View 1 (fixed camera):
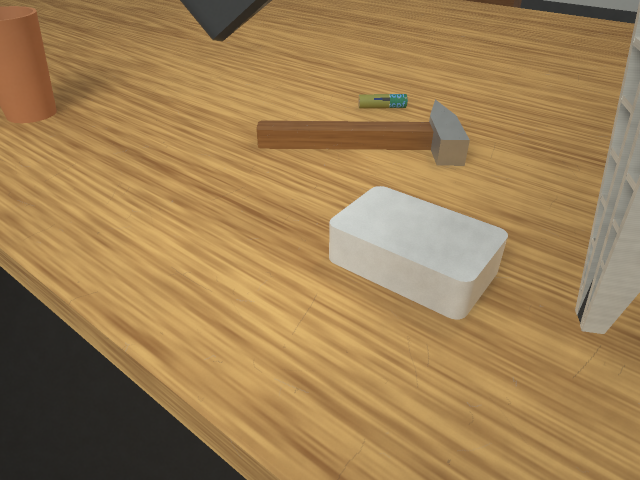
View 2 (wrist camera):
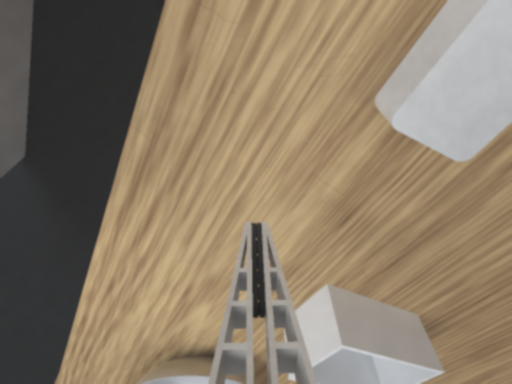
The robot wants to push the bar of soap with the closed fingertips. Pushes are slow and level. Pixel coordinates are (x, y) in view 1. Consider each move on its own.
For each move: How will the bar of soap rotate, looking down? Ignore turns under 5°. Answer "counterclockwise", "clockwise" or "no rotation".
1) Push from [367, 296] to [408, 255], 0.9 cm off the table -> no rotation
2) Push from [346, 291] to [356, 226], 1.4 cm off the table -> clockwise
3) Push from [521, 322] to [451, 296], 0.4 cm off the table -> clockwise
